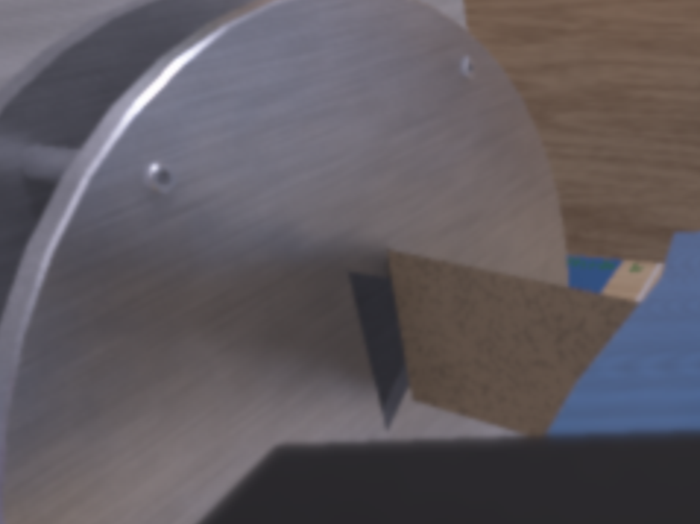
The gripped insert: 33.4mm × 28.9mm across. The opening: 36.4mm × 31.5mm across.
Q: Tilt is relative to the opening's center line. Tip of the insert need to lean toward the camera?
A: Yes
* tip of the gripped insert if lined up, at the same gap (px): (409, 333)
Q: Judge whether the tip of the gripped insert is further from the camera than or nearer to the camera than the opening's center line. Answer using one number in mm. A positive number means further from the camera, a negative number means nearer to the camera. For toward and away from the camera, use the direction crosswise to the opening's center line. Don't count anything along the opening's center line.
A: 6.7
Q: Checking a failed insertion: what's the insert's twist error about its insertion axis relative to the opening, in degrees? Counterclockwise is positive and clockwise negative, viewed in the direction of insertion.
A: -5°
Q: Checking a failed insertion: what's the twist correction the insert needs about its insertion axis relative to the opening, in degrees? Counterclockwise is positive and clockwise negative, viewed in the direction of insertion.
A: 5°
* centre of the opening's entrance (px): (400, 331)
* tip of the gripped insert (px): (432, 311)
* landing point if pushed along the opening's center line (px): (423, 310)
